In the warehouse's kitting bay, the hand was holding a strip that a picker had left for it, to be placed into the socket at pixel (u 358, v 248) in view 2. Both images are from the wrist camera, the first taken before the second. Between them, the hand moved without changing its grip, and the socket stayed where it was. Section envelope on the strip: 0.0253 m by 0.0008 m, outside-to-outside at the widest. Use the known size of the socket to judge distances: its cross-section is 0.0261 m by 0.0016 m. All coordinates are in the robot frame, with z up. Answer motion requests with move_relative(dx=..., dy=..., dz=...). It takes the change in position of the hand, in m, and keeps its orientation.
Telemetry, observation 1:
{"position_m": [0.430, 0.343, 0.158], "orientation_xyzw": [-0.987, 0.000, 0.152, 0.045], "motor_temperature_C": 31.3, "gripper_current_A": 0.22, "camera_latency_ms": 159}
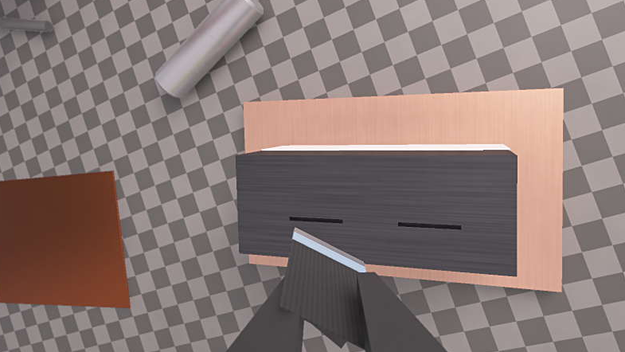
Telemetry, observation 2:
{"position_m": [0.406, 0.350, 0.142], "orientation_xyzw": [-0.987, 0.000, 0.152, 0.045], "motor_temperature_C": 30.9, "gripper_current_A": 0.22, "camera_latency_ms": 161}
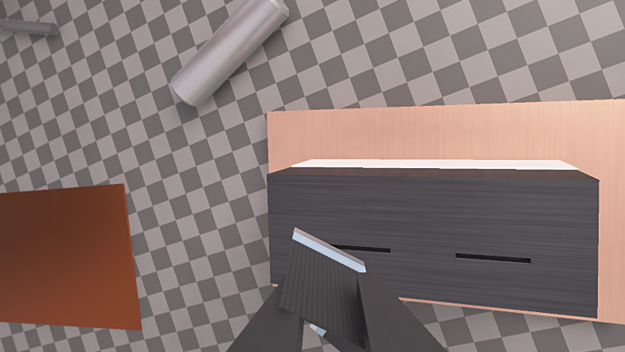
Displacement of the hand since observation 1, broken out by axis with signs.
[-0.024, 0.007, -0.016]
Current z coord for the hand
0.142
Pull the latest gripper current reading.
0.22 A
